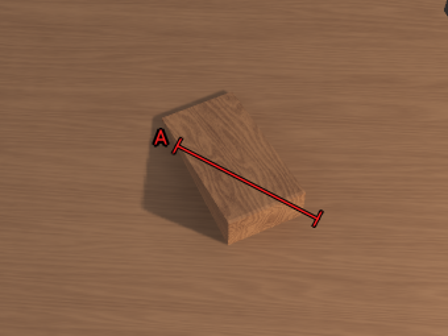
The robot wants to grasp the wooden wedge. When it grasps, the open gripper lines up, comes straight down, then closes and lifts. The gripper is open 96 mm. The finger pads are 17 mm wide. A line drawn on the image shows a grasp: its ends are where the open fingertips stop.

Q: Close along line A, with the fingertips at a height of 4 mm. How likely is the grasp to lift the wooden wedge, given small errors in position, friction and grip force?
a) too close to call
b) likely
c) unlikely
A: c
